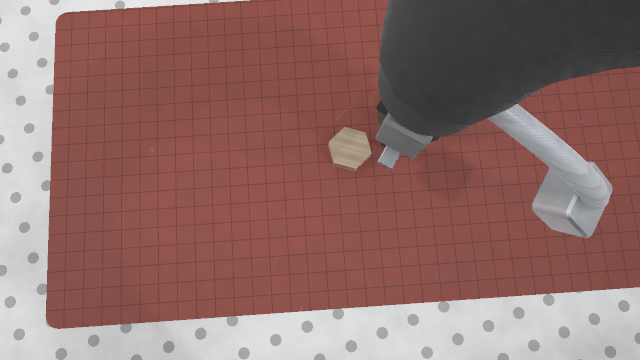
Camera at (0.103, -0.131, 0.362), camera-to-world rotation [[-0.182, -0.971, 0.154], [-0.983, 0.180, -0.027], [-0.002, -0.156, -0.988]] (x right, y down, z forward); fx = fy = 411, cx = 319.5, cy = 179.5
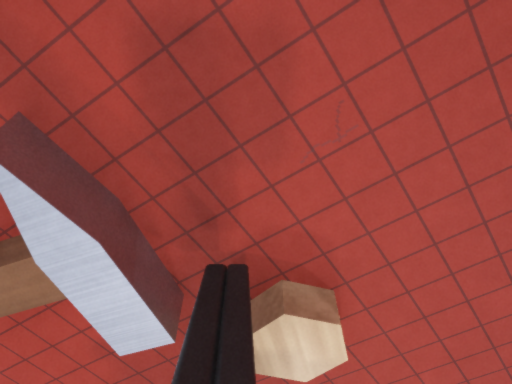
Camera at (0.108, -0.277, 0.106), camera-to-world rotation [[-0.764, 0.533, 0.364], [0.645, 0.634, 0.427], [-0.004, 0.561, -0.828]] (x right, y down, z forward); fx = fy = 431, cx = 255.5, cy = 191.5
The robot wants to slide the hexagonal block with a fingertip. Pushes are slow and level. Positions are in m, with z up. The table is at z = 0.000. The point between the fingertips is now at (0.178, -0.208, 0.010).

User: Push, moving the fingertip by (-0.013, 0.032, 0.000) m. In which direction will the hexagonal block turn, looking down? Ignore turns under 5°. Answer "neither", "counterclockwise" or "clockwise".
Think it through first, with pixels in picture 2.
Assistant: The push goes from (228, 279) to (322, 314).
In picture 2, it goes mostly right.
The center of mass is at (294, 332). Projected to the push's height, it's at (295, 339).
The push's line passes above the center of mass.
Pushing right, above the center of mass, turns it clockwise.
Answer: clockwise

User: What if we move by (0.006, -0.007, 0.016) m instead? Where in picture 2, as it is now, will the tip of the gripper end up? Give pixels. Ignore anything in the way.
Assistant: (191, 316)
